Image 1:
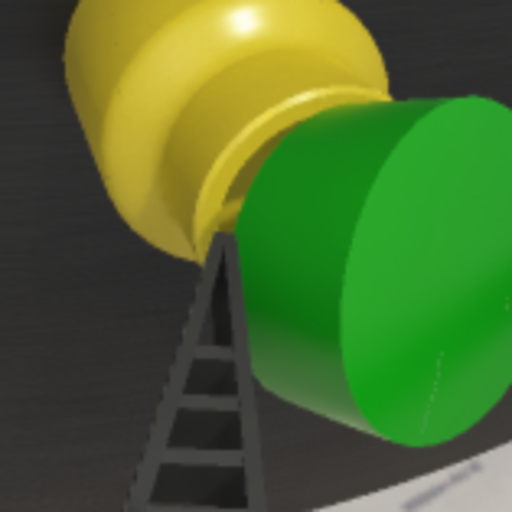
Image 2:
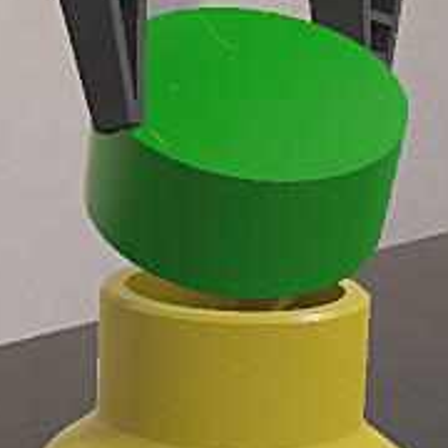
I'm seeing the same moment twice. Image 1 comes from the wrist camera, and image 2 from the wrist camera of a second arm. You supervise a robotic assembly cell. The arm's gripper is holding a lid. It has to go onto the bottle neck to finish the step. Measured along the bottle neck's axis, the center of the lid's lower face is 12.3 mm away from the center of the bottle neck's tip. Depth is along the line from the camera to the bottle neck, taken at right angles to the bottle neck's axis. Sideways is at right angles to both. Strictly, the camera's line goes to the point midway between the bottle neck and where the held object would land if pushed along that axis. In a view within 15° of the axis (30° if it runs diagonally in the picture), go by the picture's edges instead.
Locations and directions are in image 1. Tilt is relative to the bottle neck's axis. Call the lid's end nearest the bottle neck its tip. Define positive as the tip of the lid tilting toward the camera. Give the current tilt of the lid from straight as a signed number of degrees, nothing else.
-5

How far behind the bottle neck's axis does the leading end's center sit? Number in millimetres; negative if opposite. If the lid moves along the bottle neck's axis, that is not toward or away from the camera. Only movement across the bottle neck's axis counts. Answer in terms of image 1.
0.6

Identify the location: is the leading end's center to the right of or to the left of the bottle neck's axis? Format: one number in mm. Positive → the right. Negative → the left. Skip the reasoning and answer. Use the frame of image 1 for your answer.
-1.2

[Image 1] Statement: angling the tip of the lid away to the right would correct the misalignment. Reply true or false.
true

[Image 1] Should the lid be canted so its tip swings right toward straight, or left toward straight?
Right
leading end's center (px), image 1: x=351, y=257
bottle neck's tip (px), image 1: x=319, y=208
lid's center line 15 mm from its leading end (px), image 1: x=434, y=270
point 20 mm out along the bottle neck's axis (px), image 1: x=382, y=278
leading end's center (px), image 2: x=233, y=202
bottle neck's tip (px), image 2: x=234, y=285
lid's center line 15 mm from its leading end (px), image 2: x=247, y=118
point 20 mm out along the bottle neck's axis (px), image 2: x=240, y=152
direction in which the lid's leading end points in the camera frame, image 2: [-0.12, 0.80, 0.59]
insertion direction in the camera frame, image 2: [-0.04, 0.99, 0.17]
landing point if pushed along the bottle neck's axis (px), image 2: x=230, y=284
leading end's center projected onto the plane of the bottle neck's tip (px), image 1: x=315, y=215
